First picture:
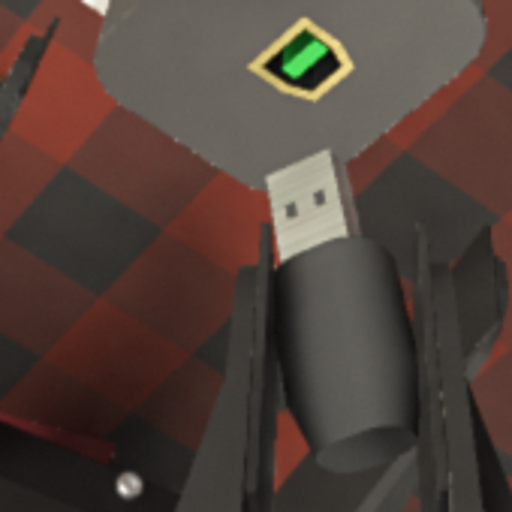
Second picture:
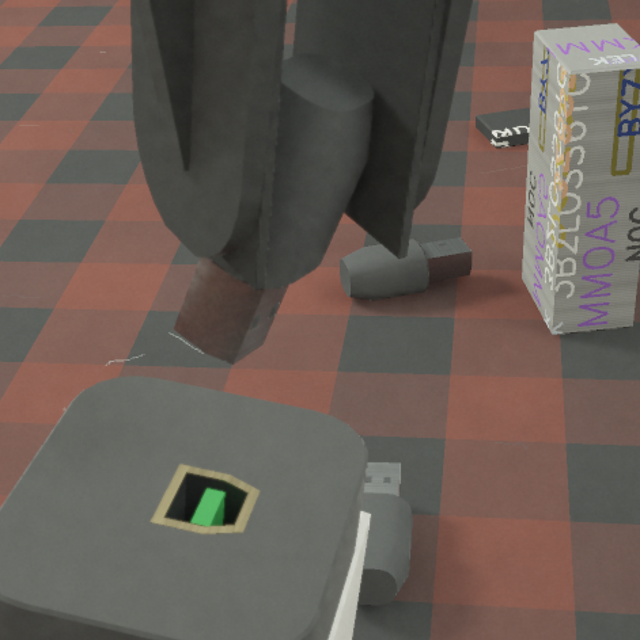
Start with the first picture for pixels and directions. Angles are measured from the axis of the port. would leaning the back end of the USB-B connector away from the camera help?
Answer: no
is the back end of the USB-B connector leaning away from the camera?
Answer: yes
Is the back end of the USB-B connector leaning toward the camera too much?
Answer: No
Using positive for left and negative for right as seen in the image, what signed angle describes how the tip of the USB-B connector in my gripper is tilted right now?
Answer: 11°
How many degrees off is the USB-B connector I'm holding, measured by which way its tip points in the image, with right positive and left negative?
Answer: -11°
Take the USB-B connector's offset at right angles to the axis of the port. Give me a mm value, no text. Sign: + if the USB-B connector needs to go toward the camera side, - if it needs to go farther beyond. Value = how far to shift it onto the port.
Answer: -1.3
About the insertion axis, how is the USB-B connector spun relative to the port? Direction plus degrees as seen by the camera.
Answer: CW 20°
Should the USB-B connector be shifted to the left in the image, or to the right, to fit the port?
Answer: It should be shifted to the left.
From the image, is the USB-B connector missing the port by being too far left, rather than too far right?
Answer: No
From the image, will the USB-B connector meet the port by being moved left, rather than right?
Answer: Yes
